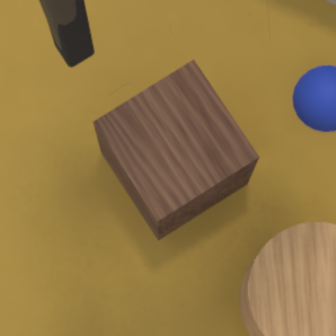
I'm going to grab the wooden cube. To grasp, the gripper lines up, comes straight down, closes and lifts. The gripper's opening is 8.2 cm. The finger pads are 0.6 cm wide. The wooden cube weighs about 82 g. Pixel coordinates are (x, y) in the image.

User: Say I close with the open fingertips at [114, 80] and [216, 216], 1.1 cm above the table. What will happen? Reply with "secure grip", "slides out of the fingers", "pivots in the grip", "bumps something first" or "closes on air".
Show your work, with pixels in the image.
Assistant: Way in: clear.
The fingers overlap it by 4.1 cm from their tips.
Width at the pads: 5.1 cm
Once gripped, the pads press on it head-on.
Weight: about 82 g
Center of mass: [175, 154], 0.2 cm horizontally from the middle of where it's gripped
The pads can hold that.
Answer: secure grip
